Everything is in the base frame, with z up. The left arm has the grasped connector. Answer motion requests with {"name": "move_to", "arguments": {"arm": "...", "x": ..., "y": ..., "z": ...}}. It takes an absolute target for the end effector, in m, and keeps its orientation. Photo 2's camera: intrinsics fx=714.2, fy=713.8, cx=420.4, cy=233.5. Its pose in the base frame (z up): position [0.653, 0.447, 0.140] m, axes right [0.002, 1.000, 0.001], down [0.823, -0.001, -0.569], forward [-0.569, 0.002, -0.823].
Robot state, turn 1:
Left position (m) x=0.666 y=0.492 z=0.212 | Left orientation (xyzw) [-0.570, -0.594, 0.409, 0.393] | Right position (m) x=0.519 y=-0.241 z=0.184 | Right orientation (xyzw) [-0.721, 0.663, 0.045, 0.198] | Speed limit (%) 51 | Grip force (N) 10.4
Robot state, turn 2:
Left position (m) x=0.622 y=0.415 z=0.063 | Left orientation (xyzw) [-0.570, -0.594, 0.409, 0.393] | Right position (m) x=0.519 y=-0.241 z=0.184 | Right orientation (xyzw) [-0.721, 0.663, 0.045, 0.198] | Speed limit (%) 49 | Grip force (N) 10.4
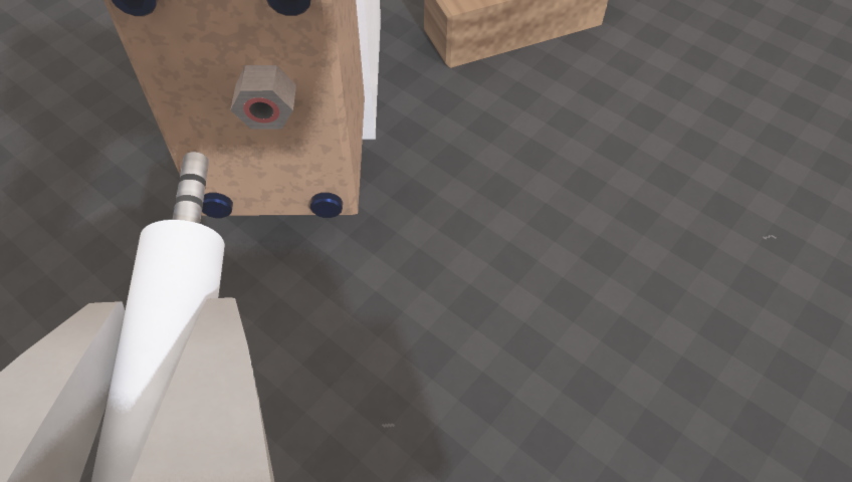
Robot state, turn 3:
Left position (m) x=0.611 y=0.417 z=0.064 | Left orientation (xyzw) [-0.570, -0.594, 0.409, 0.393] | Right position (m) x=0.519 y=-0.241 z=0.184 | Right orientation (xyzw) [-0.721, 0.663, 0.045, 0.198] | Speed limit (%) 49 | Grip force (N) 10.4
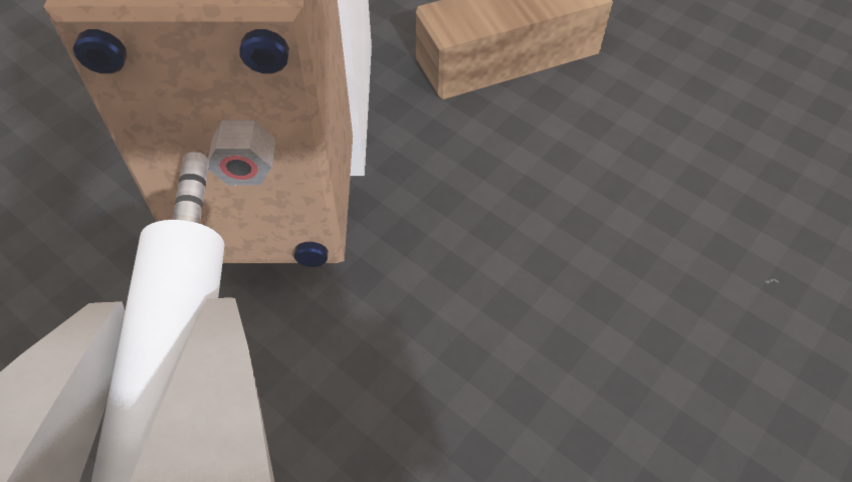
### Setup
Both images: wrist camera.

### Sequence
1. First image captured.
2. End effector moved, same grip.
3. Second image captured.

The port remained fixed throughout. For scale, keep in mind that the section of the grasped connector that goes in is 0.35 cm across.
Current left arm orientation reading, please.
[-0.570, -0.594, 0.409, 0.393]
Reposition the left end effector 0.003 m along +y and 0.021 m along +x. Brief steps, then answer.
Now at x=0.611 y=0.417 z=0.064
Move by x=0.021 y=0.003 z=0.000
x: 0.611 + 0.021 = 0.632
y: 0.417 + 0.003 = 0.420
z: 0.064 + 0.000 = 0.064
Answer: {"name": "move_to", "arguments": {"arm": "left", "x": 0.632, "y": 0.420, "z": 0.064}}
